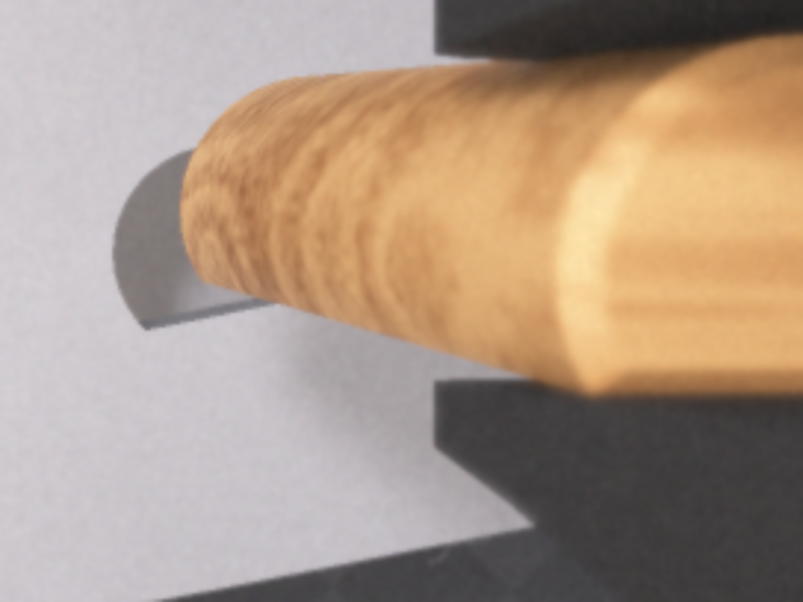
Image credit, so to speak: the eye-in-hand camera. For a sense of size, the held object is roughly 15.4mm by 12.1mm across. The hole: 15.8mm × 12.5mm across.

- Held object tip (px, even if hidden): (304,206)
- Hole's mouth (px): (220,252)
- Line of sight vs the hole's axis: 15.2 deg
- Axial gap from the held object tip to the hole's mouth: 25.6 mm
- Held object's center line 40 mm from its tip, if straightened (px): (646,203)
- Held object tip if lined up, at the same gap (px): (337,261)
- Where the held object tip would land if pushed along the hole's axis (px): (193,207)
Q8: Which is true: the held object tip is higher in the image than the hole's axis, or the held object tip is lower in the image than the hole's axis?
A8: Higher
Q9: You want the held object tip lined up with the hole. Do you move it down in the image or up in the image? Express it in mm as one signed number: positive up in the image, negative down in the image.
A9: -3.3
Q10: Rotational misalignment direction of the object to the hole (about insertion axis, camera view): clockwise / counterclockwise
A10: clockwise
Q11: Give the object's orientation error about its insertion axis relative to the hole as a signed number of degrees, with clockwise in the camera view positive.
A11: 11.9°
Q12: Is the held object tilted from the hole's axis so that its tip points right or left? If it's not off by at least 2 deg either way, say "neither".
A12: neither
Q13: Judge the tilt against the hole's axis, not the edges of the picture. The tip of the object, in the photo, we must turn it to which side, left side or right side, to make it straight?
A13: right
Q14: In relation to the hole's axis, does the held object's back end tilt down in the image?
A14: Yes
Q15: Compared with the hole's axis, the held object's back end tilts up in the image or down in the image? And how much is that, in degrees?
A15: Down, 2.6 deg
